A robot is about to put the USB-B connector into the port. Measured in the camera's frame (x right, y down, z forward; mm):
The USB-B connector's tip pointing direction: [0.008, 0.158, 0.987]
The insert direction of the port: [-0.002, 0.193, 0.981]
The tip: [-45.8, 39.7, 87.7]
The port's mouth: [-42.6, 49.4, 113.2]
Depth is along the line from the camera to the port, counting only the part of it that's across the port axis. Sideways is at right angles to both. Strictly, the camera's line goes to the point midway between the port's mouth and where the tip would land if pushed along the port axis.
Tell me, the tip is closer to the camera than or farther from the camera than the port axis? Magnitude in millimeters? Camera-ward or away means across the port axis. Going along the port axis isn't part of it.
farther, 1 mm

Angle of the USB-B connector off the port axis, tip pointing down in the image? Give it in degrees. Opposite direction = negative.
-1.5

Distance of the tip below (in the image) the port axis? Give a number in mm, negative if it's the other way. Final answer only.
-6

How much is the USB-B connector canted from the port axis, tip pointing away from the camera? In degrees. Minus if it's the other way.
-1.5
